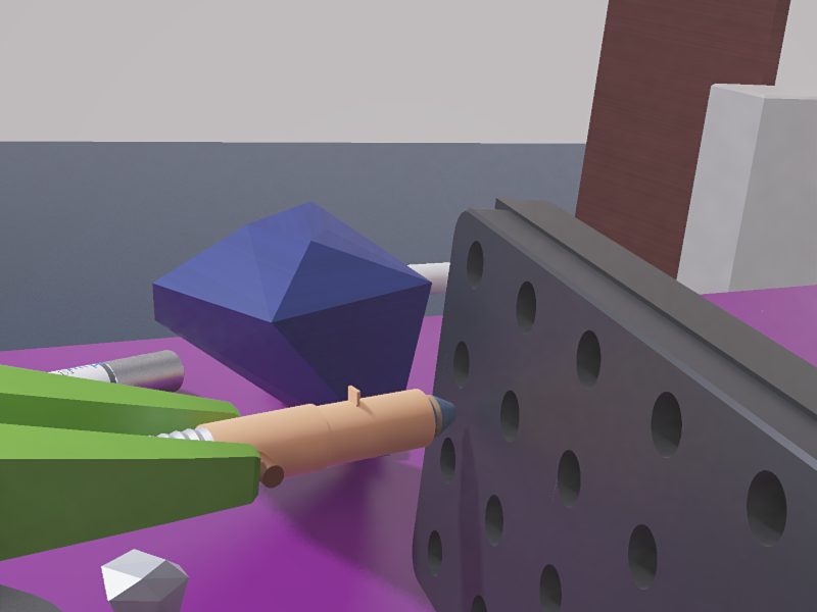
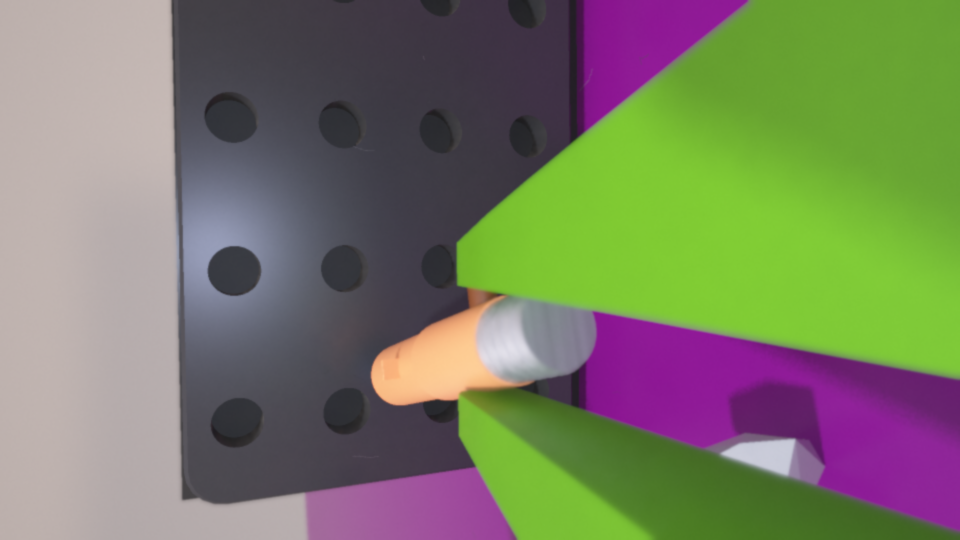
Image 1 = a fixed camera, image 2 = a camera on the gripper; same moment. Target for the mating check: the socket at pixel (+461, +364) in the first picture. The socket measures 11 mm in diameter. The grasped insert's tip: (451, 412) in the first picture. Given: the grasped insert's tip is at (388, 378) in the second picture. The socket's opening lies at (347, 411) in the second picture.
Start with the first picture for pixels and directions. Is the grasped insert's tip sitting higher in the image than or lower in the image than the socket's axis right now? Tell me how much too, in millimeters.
lower, 10.9 mm

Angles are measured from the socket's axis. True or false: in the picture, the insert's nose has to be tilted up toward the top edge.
False

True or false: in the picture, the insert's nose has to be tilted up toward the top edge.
False

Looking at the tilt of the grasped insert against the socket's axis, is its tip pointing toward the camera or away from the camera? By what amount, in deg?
away, 13°

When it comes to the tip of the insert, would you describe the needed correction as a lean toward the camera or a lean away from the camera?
Toward

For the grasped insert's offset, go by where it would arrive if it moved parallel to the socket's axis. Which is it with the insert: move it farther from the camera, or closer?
Move it farther from the camera, 4.1 mm.

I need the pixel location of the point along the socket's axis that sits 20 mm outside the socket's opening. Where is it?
(377, 362)

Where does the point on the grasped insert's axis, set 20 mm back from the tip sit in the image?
(375, 426)

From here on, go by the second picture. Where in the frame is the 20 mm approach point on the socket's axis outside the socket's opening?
(365, 433)

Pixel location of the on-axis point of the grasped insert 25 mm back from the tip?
(428, 366)

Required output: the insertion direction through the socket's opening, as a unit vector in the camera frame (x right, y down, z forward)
[-0.39, -0.02, 0.92]

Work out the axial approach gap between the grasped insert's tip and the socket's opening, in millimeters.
3.5 mm

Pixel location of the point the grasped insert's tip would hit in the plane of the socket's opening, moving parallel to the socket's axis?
(384, 375)

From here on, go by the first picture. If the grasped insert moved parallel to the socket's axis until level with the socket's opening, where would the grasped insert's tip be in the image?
(466, 412)
